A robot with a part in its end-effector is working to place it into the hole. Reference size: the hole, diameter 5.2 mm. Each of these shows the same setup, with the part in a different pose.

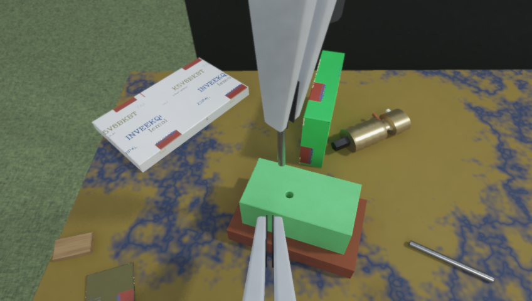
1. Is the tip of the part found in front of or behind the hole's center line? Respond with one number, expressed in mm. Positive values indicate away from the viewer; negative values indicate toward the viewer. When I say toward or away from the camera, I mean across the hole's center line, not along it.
3.9

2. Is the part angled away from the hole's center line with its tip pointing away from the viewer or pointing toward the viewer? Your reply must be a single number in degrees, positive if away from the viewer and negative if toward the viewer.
0
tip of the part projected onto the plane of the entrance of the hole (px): x=280, y=188

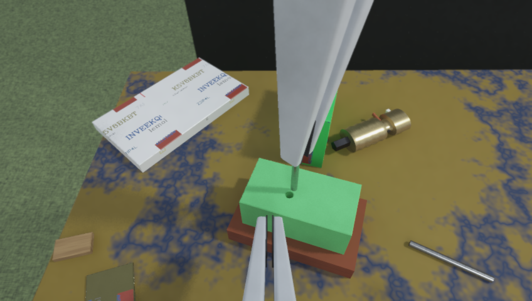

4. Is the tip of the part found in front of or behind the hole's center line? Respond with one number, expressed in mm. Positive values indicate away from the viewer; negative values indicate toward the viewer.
2.6

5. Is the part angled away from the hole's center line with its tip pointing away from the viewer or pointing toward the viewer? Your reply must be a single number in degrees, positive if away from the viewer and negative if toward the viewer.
2
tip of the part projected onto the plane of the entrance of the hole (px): x=293, y=191

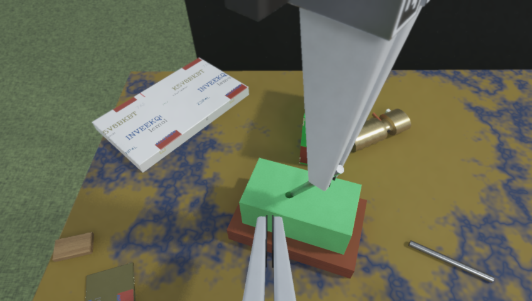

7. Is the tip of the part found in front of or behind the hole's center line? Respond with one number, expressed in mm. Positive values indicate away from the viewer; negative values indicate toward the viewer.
0.8

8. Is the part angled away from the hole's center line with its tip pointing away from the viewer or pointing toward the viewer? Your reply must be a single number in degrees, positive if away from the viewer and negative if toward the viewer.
15
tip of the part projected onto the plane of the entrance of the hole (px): x=293, y=193

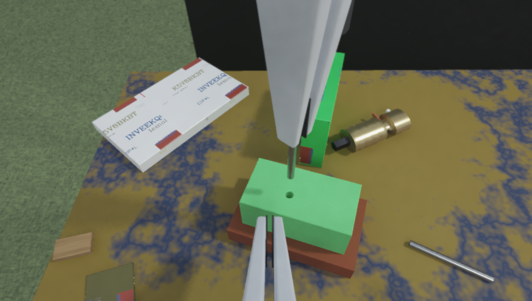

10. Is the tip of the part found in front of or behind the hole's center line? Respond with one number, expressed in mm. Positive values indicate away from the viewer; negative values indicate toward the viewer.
0.0

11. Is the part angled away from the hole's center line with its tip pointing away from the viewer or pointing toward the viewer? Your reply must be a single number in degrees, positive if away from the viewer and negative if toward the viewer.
0
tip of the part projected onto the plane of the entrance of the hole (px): x=289, y=194

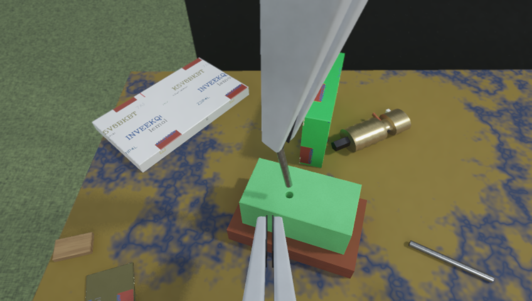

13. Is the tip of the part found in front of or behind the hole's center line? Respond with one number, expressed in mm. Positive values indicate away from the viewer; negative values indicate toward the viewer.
-3.1

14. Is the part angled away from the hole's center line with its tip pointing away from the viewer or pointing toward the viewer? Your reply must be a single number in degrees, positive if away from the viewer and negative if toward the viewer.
-7
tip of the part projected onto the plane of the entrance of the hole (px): x=288, y=198

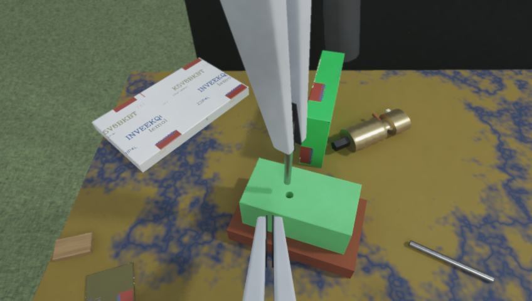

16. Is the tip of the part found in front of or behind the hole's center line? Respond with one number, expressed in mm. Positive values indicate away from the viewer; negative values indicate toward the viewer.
1.4

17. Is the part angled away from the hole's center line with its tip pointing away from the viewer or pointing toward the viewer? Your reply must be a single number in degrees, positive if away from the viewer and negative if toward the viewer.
0
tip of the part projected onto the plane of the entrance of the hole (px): x=286, y=192

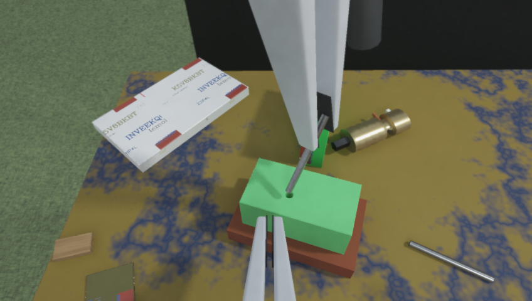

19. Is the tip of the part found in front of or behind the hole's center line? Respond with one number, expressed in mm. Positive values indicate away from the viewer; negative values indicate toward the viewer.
-2.3

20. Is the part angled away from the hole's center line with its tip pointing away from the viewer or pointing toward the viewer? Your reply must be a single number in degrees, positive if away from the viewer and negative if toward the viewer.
-29
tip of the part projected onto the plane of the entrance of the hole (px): x=288, y=197

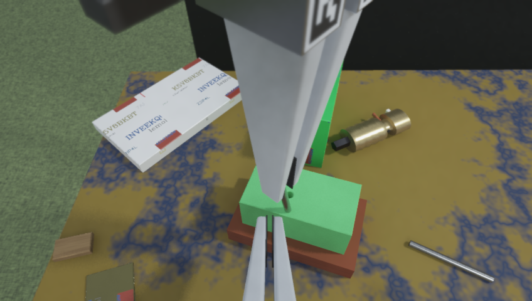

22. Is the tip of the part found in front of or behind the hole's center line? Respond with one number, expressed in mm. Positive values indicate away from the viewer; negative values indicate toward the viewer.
-11.6

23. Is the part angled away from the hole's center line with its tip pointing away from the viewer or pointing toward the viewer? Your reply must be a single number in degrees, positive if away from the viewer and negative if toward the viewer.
9
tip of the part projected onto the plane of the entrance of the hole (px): x=287, y=210
